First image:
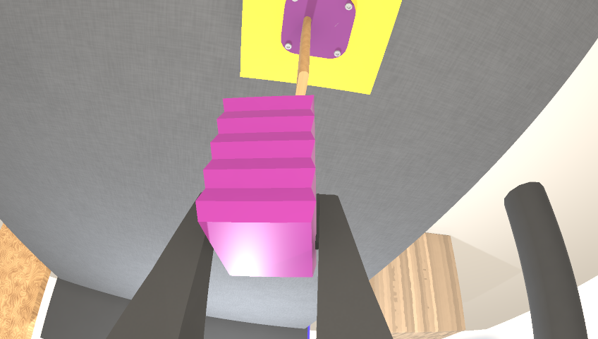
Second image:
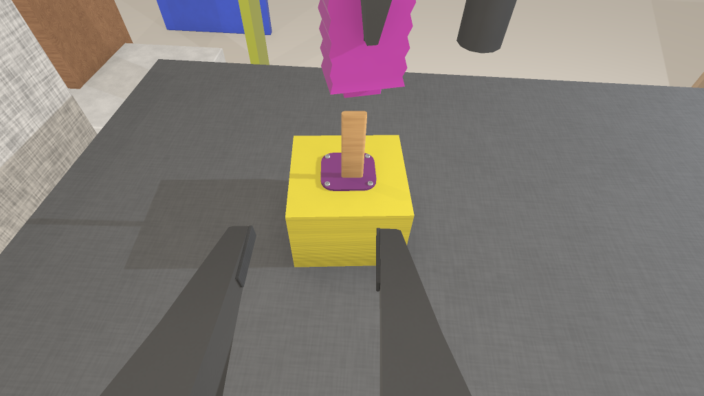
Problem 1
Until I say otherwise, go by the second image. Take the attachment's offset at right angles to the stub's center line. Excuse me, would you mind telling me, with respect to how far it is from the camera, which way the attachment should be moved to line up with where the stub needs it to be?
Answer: Farther from the camera
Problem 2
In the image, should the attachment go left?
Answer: Yes
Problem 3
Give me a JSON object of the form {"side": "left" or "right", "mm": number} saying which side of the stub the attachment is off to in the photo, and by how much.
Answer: {"side": "right", "mm": 3.7}
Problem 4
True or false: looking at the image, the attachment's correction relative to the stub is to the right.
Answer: False
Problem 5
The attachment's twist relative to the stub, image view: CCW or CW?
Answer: CCW
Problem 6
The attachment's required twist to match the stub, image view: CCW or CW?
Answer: CW
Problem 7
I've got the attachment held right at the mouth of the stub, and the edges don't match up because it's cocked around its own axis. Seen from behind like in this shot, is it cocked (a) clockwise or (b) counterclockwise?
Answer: b
